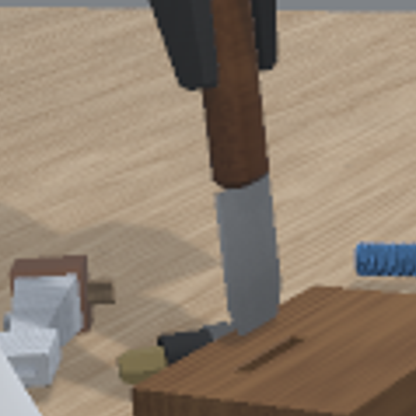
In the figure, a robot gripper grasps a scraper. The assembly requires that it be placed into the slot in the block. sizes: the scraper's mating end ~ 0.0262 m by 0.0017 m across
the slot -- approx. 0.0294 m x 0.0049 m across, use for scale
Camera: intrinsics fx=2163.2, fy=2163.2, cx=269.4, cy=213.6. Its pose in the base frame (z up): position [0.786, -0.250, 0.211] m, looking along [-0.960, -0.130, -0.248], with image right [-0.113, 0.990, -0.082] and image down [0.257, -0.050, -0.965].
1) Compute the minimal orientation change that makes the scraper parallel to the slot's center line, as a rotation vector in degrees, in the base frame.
[-2, 1, 0]
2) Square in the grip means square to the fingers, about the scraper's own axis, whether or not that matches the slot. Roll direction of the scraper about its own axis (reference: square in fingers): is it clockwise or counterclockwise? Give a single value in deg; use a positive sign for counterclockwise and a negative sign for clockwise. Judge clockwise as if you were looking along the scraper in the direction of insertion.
14
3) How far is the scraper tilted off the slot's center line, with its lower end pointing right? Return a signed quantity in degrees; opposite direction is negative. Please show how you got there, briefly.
Lower end at (258, 325)
50 mm back along its center line: (237, 146)
If it were straight, that would be at (242, 146)
The difference has a component of 5.2 px left
At about 3.76 px/mm, that's 5.2 / 3.76 = 1.4 mm
Its upper end leans asin(1.4 / 50) = 2° that way, so its lower end points right
Answer: 2
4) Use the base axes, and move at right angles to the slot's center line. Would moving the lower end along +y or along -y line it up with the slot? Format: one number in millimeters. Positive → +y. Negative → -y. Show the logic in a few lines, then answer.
Move right ≈ 2.4 mm, along [-0.14, 0.99, 0.00]
Move to the far side ≈ -16.7 mm, along [-0.99, -0.14, 0.00]
y: 2.4 × 0.99 + -16.7 × -0.14 = 4.7 mm
Answer: 4.7
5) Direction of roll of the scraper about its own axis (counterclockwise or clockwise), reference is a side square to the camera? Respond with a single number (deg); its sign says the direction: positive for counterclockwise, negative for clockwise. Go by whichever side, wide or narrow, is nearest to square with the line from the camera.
-32
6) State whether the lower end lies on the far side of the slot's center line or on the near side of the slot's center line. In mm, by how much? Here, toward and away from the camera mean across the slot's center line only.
Can't tell exactly from this view: probably between 6.0 mm to the far side and 19.0 mm to the far side. I'd look again from closer, or from another side.
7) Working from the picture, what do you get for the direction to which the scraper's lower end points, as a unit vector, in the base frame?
[0.01, 0.03, -1.00]
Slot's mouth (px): (269, 353)
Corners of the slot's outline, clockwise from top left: (232, 370), (290, 336), (305, 338), (248, 372)
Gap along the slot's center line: 2.8 mm
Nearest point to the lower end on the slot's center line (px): (269, 343)
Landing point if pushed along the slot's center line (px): (259, 335)
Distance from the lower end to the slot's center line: 16.9 mm
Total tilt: 2 degrees
